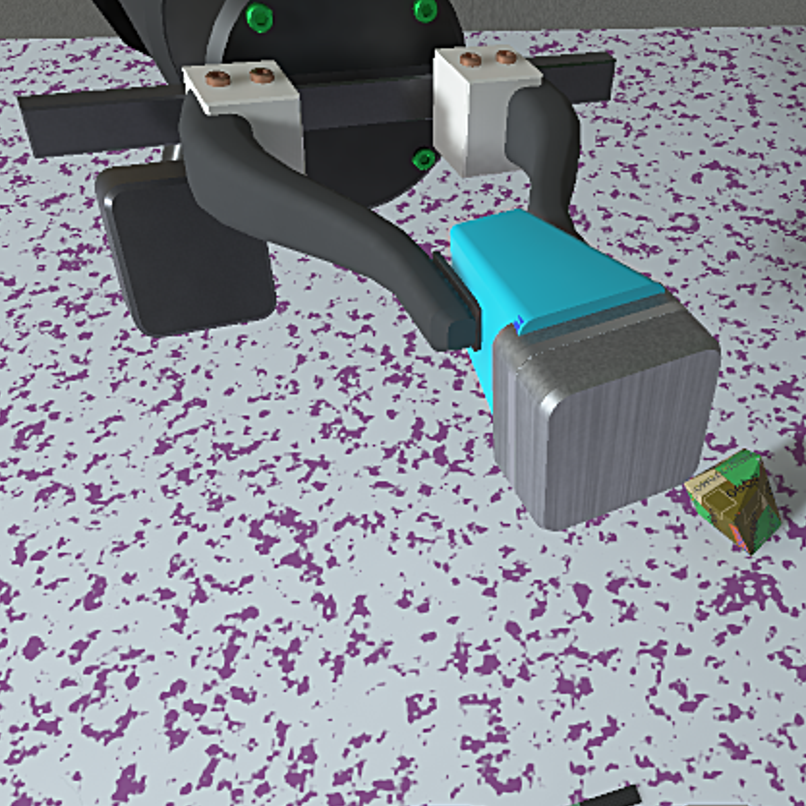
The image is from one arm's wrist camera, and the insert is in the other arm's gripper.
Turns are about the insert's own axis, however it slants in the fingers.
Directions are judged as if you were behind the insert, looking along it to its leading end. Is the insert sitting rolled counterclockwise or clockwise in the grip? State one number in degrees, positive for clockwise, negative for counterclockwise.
6

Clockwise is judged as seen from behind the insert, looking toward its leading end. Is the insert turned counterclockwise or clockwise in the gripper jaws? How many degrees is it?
6 deg clockwise

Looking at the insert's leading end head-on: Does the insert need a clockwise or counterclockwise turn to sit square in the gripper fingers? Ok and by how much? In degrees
6 deg clockwise

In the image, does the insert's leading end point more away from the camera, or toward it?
Toward
